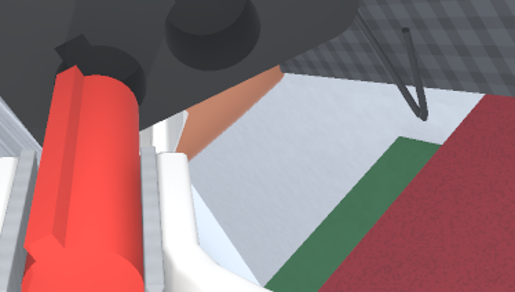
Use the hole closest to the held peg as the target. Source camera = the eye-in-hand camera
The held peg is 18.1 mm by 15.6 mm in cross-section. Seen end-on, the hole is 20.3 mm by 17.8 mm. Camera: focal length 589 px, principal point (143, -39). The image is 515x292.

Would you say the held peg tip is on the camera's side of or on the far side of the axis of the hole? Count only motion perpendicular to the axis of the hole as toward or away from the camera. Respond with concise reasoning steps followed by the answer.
Tip at (96, 110), hole at (100, 86)
Gap along the axis ≈ 4.7 mm
Pushed straight in, it lands at (97, 96)
Its miss has a component of 10.2 px away from the camera
Scale that way ≈ 4.4 px/mm
Offset = 10.2 / 4.4 = 2.3 mm
Answer: Far side
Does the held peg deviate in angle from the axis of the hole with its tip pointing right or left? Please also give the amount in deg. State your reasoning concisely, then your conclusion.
Tip at (96, 110)
30 mm back along its center line: (86, 245)
If it were straight, that would be at (85, 244)
The difference has a component of 1.0 px right
At about 7.27 px/mm, that's 1.0 / 7.27 = 0.1 mm
Its tail end leans asin(0.1 / 30) = 0° that way
Answer: 0°
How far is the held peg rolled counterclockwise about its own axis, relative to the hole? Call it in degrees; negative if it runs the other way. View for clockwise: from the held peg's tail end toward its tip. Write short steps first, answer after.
Across its tip, its midline runs from (61, 128) to (132, 93)
Matched to the hole, that would run from (61, 128) to (132, 93)
So it's rolled about 0°
Answer: 0
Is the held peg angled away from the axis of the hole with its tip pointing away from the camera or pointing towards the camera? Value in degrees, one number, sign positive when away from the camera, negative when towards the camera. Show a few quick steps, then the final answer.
Tip at (96, 110)
30 mm back along its center line: (86, 245)
If it were straight, that would be at (85, 244)
The difference has a component of 0.3 px away from the camera
At about 5.39 px/mm, that's 0.3 / 5.39 = 0.1 mm
Its tail end leans asin(0.1 / 30) = 0° that way
Answer: 0
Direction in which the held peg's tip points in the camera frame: [-0.03, -0.38, 0.92]
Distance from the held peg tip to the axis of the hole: 2.4 mm
